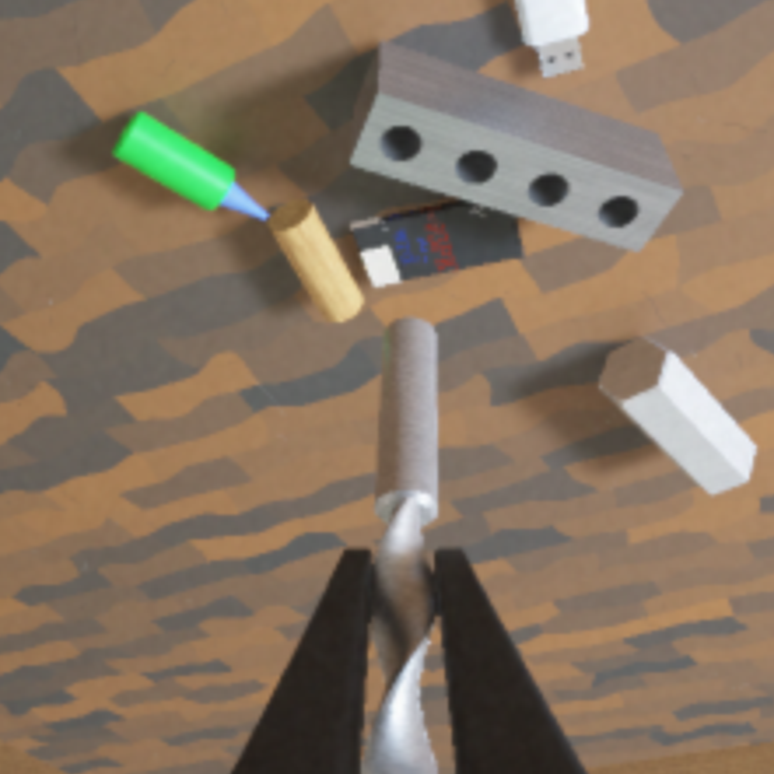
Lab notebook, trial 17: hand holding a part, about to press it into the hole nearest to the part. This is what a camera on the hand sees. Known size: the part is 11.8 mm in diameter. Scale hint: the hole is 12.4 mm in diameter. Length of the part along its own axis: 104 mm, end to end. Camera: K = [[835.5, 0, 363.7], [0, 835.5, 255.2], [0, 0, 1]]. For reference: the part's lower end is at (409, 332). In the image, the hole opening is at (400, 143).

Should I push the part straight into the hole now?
Not yet. Shift the part 2 mm to the left and 2 mm nearer to the camera. Then guide it straight in.
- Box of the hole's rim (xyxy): [379, 125, 422, 161]
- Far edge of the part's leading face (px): (409, 347)
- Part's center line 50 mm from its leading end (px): (405, 530)
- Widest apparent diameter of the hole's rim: 43 px
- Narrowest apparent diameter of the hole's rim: 36 px
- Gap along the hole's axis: 74 mm
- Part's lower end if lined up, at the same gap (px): (401, 325)
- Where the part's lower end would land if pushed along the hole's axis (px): (407, 150)
